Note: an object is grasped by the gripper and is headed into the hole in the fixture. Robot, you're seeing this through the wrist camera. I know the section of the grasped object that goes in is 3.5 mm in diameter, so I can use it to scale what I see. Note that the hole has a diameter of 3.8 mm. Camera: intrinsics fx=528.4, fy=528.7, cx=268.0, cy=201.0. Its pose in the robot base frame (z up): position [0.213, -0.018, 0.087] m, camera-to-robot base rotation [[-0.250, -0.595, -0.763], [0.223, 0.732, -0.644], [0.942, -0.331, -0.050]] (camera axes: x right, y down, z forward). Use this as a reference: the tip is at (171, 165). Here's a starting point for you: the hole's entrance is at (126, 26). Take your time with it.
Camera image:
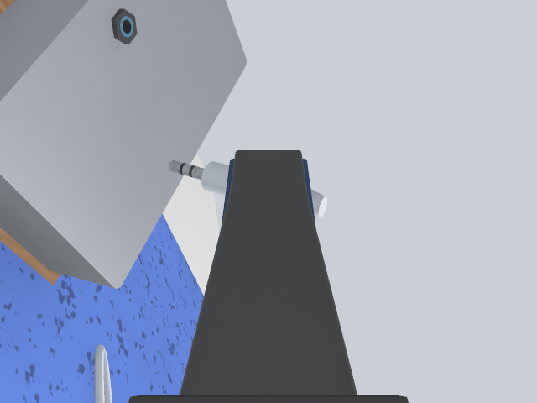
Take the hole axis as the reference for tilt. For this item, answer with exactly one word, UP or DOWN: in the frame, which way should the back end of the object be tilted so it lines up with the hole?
UP
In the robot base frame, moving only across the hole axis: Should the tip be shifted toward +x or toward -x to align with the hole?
+x
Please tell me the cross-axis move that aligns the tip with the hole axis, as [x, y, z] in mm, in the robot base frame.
[33.3, -18.2, 12.6]
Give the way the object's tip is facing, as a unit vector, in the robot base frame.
[0.07, -0.63, -0.77]
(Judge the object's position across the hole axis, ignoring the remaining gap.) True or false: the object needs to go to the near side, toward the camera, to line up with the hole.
True
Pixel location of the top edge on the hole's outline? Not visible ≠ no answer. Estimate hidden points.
(127, 19)
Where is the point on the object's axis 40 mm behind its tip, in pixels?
(289, 198)
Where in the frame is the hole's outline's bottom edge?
(126, 33)
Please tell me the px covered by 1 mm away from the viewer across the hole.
2.4
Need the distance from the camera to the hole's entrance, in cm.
16.4 cm
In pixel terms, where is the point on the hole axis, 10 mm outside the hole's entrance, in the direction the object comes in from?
(155, 27)
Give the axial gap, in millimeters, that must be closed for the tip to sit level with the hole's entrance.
11.6 mm
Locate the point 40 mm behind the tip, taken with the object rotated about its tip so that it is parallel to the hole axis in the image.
(292, 182)
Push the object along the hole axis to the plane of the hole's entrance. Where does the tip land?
(140, 161)
